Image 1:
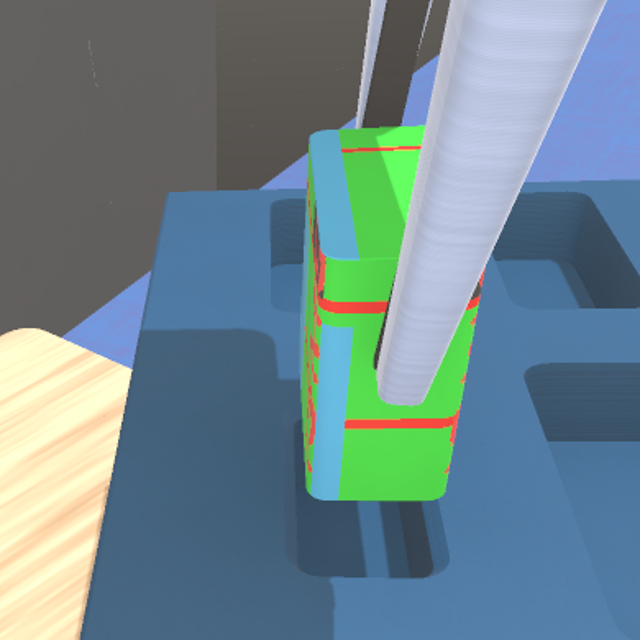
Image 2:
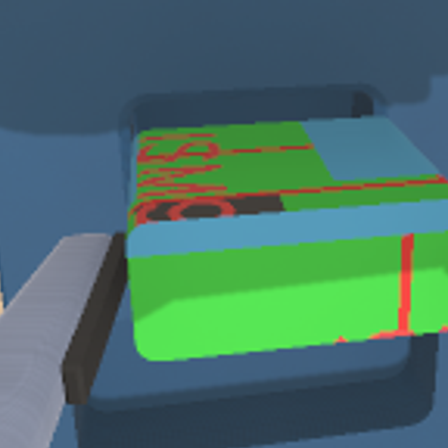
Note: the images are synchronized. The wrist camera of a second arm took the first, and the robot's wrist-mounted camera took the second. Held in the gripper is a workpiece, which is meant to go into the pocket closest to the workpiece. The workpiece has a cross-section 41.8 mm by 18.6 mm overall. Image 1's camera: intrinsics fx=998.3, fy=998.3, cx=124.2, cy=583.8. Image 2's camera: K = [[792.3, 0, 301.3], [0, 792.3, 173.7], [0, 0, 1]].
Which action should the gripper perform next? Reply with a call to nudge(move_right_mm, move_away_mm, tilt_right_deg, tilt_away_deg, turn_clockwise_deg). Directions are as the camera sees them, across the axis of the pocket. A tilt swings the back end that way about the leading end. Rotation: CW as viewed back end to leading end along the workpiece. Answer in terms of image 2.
nudge(0.0, 0.0, 1, 1, 0)
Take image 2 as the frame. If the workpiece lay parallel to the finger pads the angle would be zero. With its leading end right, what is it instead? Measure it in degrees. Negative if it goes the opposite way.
-9.9
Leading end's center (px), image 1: (364, 415)
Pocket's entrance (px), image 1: (358, 480)
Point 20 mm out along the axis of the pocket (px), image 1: (370, 367)
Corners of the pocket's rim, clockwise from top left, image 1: (293, 407), (406, 407), (438, 569), (299, 567)
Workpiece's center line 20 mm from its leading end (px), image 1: (377, 290)
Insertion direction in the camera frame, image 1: [0.07, 0.74, 0.66]
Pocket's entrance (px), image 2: (257, 153)
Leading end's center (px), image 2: (268, 177)
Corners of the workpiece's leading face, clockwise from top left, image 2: (130, 130), (396, 115), (391, 220), (140, 240)
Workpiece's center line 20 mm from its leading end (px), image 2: (288, 230)
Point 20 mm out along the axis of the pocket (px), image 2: (276, 197)
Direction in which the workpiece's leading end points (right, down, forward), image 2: [-0.18, -0.36, 0.92]
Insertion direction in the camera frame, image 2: [-0.19, -0.36, 0.91]
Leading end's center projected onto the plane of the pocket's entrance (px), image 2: (257, 152)
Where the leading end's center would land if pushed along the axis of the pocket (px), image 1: (357, 480)
